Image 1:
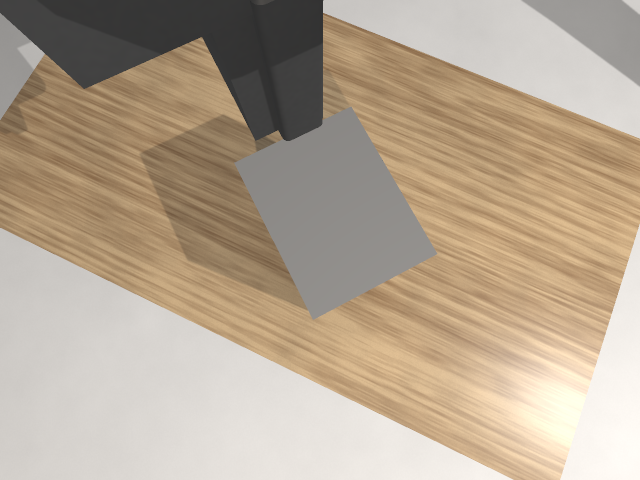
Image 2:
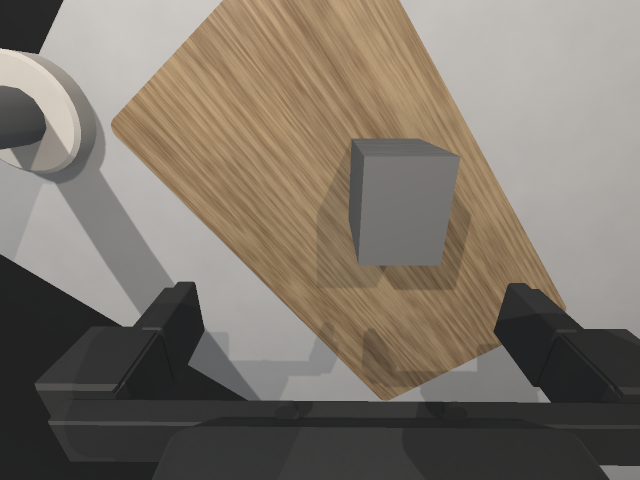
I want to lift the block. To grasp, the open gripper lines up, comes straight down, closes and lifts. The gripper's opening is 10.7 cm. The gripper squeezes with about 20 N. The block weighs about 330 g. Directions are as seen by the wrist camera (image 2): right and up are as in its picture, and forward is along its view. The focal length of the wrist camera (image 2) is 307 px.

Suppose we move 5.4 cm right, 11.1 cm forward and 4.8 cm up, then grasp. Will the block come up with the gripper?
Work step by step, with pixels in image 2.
Open fingertips: (335, 207) and (483, 207)
Their height above the table: 6.1 cm
Way in: clear.
The fingers overlap it by 2.6 cm from their tips.
Width at the pads: 5.5 cm
Once gripped, the pads press on it head-on.
Weight: about 330 g
Center of mass: (391, 195), 0.4 cm horizontally from the middle of where it's gripped
The pads can hold that.
Answer: Yes.

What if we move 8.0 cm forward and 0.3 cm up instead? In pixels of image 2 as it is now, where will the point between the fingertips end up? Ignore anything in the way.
(337, 273)

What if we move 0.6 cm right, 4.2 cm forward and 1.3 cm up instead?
(352, 262)
